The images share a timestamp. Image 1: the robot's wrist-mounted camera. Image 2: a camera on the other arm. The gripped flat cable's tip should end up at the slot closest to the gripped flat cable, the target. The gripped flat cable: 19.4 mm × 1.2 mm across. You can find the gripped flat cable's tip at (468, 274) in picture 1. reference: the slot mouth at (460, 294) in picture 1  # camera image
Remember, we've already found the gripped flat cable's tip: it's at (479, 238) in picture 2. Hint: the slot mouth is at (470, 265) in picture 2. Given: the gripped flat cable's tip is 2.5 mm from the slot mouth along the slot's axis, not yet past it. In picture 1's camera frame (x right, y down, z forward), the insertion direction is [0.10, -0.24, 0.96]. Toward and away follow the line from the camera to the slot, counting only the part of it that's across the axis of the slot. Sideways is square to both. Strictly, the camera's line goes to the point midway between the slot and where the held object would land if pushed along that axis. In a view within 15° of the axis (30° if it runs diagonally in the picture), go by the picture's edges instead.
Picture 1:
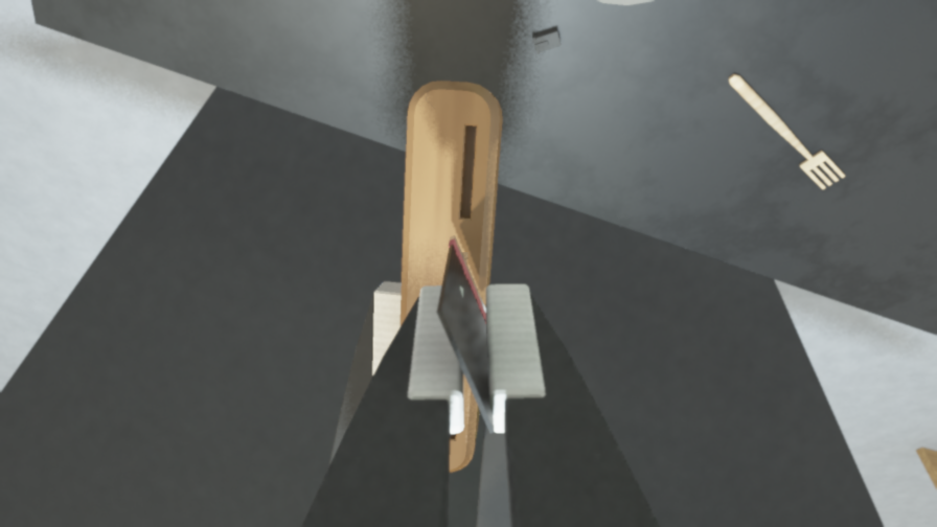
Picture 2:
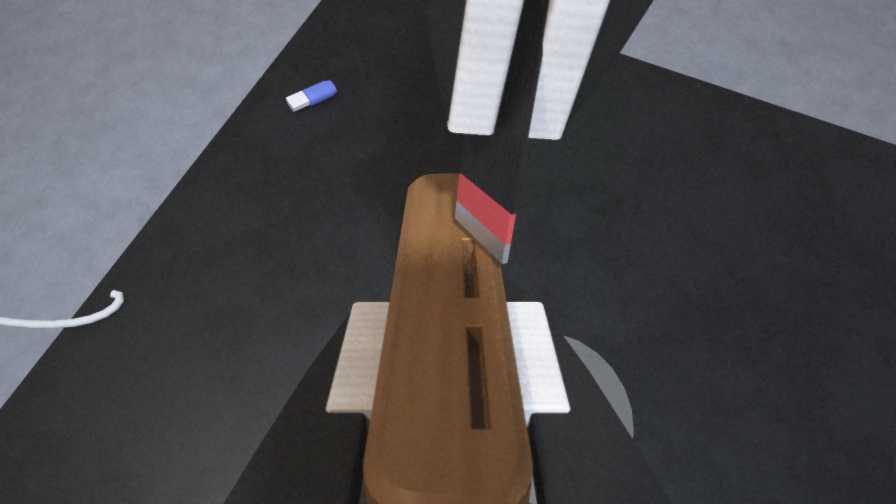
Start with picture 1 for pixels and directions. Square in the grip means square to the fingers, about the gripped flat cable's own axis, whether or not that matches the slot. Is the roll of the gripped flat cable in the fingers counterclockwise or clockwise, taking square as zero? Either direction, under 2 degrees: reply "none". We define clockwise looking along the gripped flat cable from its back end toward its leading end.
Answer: Counterclockwise

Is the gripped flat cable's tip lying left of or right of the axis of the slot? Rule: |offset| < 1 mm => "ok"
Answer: ok

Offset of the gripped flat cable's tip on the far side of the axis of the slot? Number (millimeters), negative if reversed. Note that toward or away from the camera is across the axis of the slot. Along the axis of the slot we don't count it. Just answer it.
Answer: -6

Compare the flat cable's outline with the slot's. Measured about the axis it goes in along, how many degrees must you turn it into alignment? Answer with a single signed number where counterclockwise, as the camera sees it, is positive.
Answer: -26 degrees

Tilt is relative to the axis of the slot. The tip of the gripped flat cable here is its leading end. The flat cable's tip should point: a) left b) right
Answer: b

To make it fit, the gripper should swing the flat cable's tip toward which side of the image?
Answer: Right

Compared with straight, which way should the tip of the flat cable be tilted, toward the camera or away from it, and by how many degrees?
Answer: Toward the camera, 2°

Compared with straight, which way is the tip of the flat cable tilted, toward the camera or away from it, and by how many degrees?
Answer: Away from the camera, 2°
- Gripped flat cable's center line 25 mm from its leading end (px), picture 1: (467, 309)
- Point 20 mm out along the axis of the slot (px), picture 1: (448, 323)
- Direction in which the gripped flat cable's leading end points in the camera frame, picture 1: [0.01, -0.24, 0.97]
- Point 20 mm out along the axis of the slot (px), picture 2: (472, 166)
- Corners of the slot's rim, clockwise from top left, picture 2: (462, 238), (474, 238), (479, 296), (465, 296)
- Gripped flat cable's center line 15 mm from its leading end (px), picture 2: (489, 167)
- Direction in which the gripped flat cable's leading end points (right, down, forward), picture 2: [-0.10, 0.86, 0.49]
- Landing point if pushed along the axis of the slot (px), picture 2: (478, 249)
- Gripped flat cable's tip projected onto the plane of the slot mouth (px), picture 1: (469, 271)
